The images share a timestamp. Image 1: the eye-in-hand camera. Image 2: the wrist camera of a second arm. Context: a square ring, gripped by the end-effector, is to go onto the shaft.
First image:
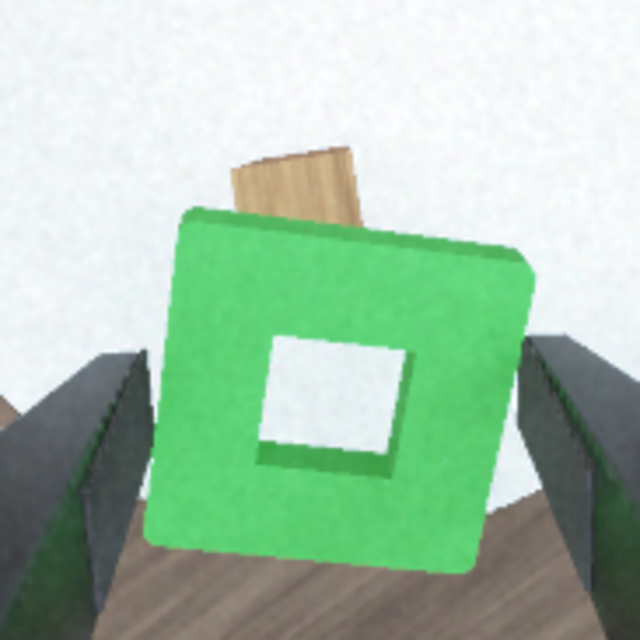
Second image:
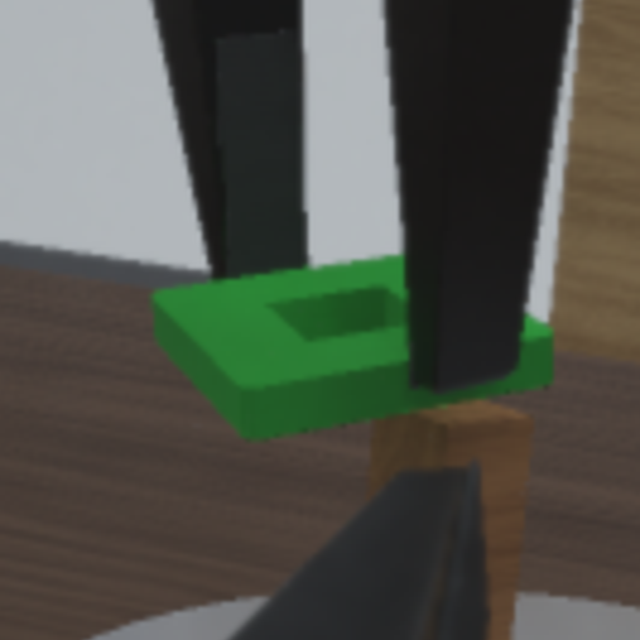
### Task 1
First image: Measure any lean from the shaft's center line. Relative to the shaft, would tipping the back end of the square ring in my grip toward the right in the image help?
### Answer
No
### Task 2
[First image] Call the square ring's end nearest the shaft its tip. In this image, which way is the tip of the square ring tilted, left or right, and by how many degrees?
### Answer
Left, 4.5 degrees
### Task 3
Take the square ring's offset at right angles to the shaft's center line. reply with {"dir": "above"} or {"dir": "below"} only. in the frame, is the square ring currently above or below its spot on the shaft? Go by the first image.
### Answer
{"dir": "below"}
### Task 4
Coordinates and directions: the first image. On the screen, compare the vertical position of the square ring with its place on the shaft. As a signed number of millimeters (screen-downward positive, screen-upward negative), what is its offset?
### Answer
+21 mm
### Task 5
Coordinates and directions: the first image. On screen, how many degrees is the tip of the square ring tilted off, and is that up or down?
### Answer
11.1°, up
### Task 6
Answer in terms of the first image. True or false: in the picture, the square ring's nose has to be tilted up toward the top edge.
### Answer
False
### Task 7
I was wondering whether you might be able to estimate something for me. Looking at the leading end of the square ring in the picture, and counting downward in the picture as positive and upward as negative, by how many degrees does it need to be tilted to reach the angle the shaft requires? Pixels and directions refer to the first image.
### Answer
+11.1°
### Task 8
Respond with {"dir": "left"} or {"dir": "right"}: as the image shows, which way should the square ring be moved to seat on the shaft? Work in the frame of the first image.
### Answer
{"dir": "left"}
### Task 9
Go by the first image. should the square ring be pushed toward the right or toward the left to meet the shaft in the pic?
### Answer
toward the left
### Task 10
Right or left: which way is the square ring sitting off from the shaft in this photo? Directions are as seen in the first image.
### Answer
right
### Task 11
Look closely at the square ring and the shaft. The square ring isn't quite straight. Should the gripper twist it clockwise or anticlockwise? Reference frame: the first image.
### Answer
anticlockwise
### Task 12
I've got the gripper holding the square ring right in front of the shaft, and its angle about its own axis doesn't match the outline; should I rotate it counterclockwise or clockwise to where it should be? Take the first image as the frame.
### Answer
Rotate it 17.2° counterclockwise.
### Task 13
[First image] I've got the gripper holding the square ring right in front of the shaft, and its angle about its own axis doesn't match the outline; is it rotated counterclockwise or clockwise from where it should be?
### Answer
It's rotated 17.2° clockwise from where it should be.
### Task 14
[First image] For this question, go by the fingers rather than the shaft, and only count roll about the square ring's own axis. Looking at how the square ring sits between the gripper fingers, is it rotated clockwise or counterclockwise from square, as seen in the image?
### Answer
Clockwise
